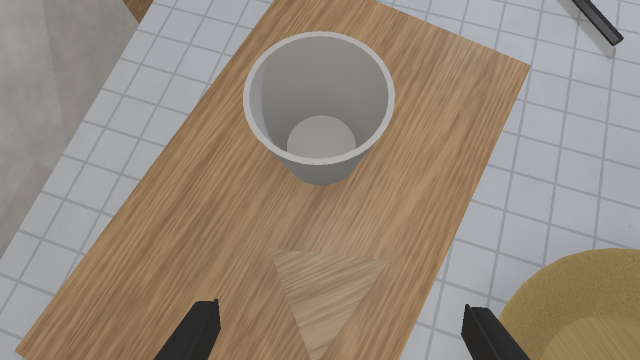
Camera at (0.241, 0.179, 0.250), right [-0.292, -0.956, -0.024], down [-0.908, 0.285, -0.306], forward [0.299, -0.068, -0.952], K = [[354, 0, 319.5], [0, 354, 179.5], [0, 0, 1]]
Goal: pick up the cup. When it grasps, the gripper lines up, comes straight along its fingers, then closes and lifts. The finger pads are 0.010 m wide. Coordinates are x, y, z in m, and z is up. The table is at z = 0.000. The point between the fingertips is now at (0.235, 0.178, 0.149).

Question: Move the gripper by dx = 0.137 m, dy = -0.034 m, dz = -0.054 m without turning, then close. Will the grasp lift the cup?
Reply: No.

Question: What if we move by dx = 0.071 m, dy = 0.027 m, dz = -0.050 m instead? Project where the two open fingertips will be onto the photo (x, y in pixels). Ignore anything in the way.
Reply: (162, 168) and (303, 169)

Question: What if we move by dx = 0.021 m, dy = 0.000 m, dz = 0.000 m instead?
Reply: (204, 238) and (432, 242)
